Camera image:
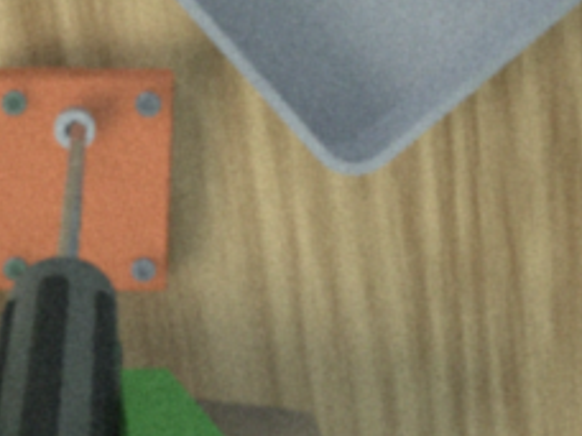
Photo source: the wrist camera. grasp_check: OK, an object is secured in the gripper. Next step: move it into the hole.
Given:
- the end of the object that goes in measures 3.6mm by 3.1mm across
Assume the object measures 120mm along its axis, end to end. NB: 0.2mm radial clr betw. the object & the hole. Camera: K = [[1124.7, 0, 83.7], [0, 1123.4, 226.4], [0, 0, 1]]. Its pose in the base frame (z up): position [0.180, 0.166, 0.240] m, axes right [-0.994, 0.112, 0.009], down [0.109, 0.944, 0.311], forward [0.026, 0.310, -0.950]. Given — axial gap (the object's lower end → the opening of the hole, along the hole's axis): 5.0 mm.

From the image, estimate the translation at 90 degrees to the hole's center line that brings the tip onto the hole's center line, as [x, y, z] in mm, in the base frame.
[1.0, 1.2, 0.0]
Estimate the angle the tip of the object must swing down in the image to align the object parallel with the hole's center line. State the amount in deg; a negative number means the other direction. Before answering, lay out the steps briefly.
Tip at (78, 129)
50 mm back along its center line: (69, 243)
If it were straight, that would be at (80, 202)
The difference has a component of 41.8 px down in the image
At about 6.02 px/mm, that's 41.8 / 6.02 = 6.9 mm
Its back end leans asin(6.9 / 50) = 8° that way, so its tip points up in the image
So: 8
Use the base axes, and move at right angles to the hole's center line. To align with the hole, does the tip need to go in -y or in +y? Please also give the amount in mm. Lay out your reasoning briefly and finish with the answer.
Move right ≈ -0.9 mm, along [-0.99, 0.11, 0.00]
Move down in the image ≈ 1.3 mm, along [0.11, 0.99, 0.00]
y: -0.9 × 0.11 + 1.3 × 0.99 = 1.2 mm
So: +y, 1.2 mm
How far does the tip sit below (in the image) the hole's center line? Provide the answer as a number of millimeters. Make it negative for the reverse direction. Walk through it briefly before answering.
Tip at (78, 129), hole at (74, 130)
Gap along the axis ≈ 5.0 mm
Pushed straight in, it lands at (78, 124)
Its miss has a component of 6.2 px up in the image
Scale that way ≈ 4.81 px/mm
Offset = 6.2 / 4.81 = 1.3 mm
So: -1.3
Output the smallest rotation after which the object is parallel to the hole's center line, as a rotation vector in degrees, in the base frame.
[8, -3, 0]
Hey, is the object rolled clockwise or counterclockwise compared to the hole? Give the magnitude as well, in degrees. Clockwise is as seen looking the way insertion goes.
Hard to tell from this view: probably between 16° clockwise and 19° counterclockwise. I'd look again from closer, or from another side.
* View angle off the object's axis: 21°
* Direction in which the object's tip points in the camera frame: [0.03, -0.44, 0.90]
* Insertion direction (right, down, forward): [-0.01, -0.31, 0.95]
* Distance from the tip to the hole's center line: 1.6 mm
